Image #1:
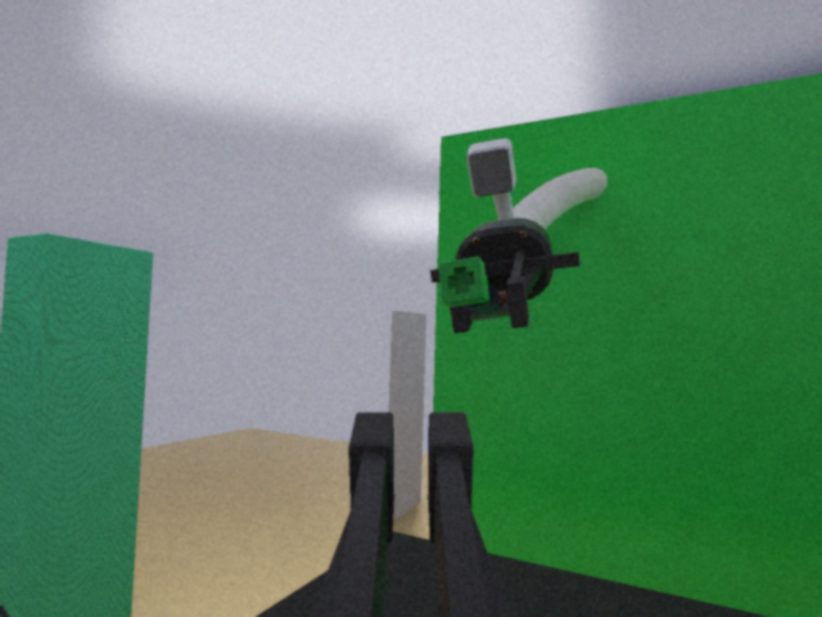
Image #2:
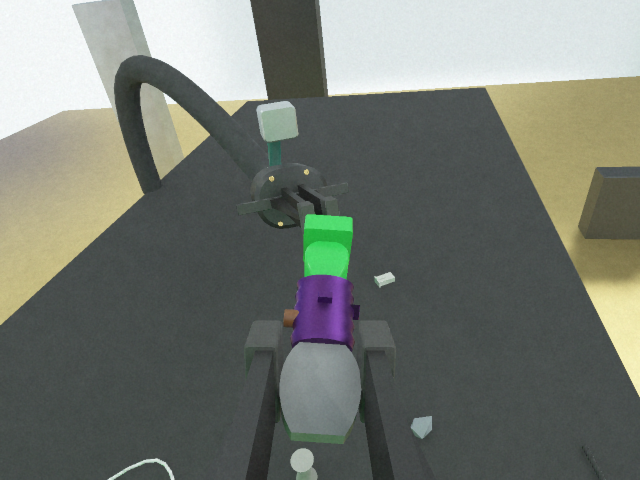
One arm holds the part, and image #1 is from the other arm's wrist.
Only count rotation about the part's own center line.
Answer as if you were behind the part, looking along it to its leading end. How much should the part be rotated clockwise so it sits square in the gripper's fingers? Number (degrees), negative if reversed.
-3
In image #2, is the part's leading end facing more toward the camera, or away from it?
Away
